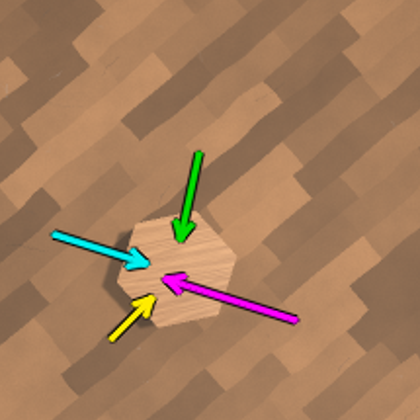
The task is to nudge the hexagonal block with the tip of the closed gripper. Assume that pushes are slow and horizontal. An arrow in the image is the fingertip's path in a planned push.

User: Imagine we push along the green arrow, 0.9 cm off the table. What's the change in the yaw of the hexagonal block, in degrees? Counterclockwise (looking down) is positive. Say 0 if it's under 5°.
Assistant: 0
